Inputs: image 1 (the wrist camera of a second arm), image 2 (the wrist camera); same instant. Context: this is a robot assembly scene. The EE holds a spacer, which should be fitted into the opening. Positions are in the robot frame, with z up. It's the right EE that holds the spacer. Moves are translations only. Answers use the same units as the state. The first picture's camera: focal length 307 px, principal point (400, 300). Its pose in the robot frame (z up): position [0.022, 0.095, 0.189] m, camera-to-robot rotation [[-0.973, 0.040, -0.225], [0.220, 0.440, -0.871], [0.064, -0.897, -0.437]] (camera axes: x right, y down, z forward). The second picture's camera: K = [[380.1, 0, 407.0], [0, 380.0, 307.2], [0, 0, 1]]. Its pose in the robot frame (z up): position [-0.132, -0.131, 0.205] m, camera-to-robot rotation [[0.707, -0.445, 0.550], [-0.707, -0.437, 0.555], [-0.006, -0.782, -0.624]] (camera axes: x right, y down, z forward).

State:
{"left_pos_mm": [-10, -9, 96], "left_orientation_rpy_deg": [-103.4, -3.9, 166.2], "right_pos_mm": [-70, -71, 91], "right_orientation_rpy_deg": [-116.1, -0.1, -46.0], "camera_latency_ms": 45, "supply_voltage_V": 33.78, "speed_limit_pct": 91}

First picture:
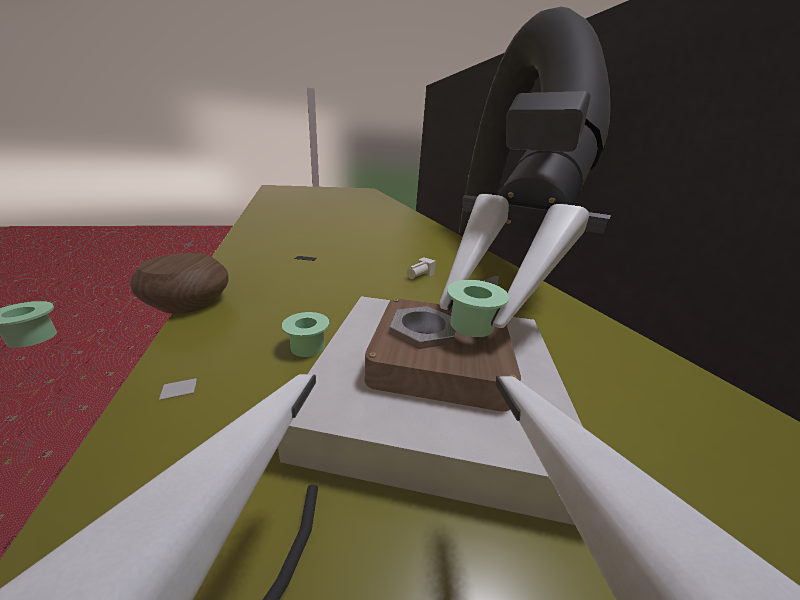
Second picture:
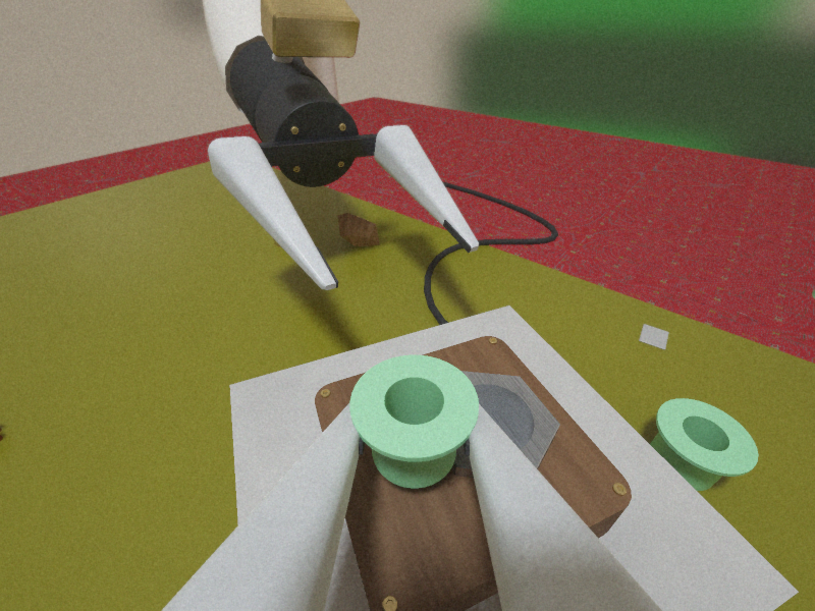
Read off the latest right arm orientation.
[-116.1, -0.1, -46.0]
